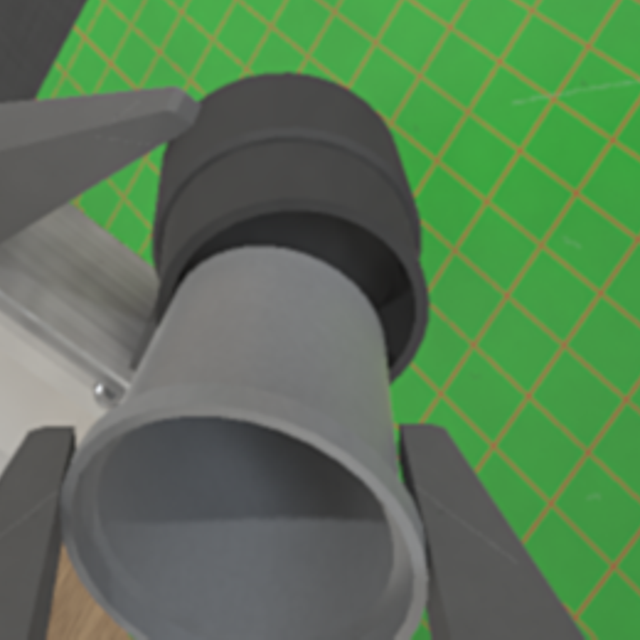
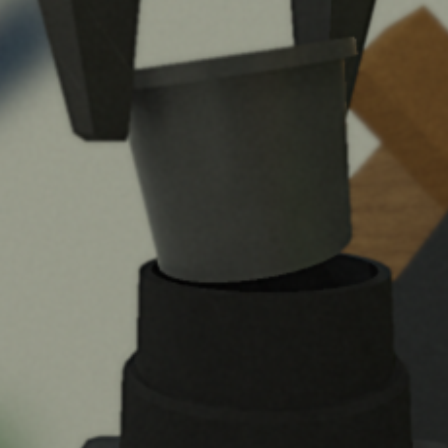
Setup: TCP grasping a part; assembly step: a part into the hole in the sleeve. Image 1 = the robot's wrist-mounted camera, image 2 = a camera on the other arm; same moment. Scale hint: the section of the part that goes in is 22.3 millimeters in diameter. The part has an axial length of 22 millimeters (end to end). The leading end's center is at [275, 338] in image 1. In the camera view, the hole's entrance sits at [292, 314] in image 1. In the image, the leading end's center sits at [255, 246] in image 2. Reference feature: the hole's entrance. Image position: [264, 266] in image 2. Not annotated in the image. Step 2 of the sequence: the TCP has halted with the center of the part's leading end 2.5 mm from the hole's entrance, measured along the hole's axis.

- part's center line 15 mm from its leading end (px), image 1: [251, 471]
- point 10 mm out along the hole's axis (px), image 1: [300, 395]
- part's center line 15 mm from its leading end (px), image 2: [236, 116]
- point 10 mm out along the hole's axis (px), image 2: [264, 178]
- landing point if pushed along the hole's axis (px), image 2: [255, 269]
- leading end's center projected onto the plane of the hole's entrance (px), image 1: [274, 319]

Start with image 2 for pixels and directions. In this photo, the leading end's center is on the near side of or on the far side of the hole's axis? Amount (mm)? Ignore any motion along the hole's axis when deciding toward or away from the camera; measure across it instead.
1.8 mm to the near side

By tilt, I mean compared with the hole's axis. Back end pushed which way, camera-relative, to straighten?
Away from the camera.

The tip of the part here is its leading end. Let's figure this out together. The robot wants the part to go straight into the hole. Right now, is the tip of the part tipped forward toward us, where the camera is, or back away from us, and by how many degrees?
Back away from us, 7 degrees.

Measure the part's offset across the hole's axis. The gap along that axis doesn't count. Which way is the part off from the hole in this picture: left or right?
left

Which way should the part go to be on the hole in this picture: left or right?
right

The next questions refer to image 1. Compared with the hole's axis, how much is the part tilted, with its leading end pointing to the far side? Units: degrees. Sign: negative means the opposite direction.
1
